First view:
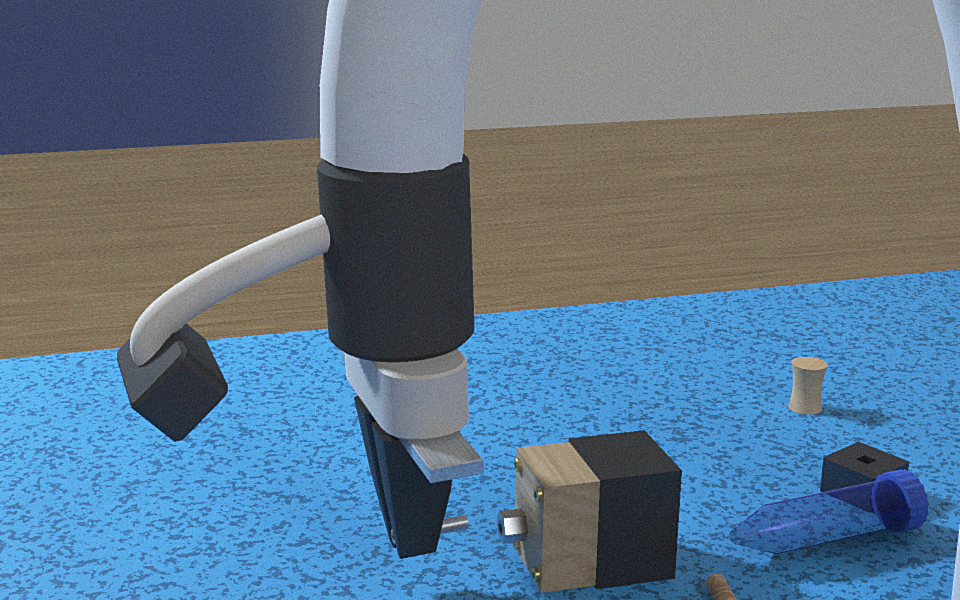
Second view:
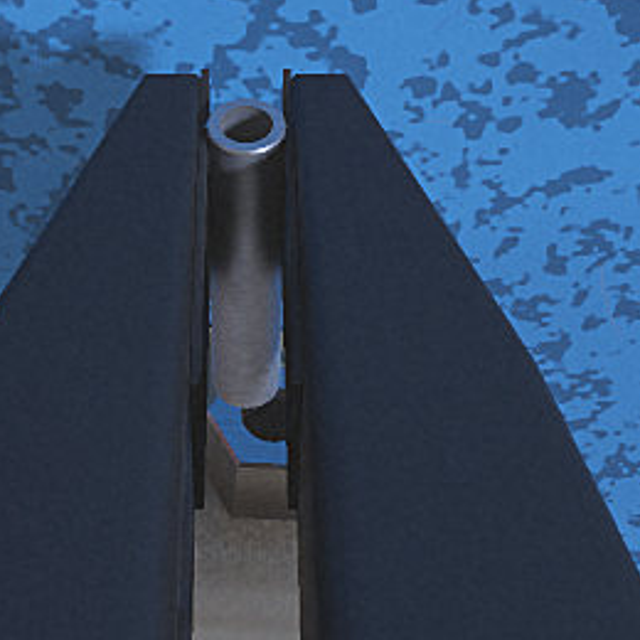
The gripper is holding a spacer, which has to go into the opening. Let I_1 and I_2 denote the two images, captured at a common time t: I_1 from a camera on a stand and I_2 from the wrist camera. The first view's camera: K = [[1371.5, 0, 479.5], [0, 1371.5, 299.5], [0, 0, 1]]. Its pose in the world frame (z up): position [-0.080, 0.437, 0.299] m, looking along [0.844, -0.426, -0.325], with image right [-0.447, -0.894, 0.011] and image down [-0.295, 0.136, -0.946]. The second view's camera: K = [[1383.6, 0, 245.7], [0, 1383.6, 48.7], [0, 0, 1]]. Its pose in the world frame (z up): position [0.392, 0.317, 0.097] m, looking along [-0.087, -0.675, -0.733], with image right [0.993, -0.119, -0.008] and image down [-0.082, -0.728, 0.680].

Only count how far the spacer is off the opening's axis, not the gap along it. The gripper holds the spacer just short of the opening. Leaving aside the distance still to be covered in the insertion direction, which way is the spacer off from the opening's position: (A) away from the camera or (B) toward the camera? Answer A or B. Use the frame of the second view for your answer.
B
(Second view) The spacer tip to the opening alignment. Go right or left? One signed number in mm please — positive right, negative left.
3.0
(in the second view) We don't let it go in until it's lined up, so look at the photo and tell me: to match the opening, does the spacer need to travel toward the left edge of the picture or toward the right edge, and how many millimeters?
Toward the right edge, 3.0 mm
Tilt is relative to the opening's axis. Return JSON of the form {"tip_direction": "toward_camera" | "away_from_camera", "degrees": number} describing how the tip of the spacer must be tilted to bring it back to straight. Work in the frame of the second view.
{"tip_direction": "away_from_camera", "degrees": 2}
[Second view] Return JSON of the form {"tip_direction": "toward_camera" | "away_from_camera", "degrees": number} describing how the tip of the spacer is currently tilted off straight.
{"tip_direction": "toward_camera", "degrees": 2}
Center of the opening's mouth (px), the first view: (500, 527)
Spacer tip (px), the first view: (466, 521)
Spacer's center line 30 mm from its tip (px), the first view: (397, 535)
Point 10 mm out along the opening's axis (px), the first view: (477, 530)
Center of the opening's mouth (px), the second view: (272, 413)
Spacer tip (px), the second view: (246, 379)
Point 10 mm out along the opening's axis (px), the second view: (281, 357)
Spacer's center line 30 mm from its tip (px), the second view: (246, 141)
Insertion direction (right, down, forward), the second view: [-0.08, 0.73, 0.68]
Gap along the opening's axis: 16.0 mm
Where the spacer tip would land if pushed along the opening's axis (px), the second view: (233, 472)
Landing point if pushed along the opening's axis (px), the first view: (503, 517)
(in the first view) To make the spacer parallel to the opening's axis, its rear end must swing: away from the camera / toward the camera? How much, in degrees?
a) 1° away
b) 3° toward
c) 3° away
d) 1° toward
c
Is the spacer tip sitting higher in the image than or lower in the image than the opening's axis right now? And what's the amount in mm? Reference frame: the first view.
Higher, 4.1 mm
